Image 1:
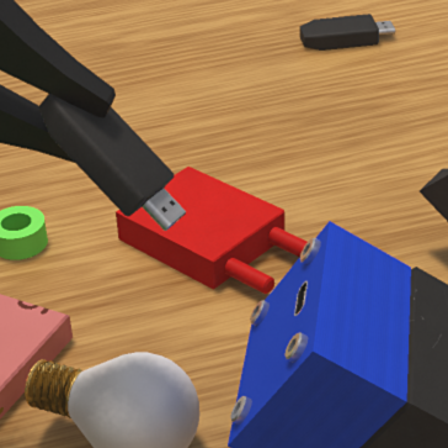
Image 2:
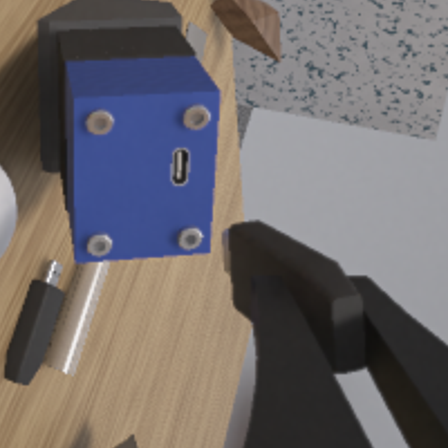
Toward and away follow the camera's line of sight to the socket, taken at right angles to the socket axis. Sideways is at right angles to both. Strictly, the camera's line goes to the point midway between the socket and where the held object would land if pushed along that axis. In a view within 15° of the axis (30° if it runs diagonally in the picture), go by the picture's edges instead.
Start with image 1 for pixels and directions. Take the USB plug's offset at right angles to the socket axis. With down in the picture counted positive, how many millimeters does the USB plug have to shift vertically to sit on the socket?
1.3 mm
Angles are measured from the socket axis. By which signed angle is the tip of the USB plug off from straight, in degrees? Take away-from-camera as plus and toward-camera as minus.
-11°
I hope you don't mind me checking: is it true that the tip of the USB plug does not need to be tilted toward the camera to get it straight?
Yes
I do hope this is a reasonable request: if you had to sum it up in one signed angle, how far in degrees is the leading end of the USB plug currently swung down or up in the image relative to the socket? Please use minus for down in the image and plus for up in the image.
-18°
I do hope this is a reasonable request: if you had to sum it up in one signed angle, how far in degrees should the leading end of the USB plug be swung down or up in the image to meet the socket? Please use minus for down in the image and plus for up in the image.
+18°
